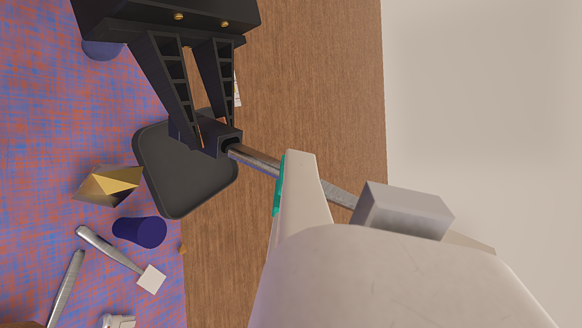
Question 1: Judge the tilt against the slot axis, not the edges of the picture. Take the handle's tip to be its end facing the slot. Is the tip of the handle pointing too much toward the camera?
Yes

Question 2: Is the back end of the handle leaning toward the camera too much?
No

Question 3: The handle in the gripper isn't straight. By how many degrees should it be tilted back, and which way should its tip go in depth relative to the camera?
12°, tip away from the camera

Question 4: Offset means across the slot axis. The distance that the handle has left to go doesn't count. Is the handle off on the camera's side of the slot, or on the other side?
the camera's side

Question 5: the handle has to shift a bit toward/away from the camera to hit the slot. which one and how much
away, 2 mm

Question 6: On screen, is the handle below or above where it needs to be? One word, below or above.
below

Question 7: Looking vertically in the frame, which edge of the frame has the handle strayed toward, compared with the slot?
The bottom edge
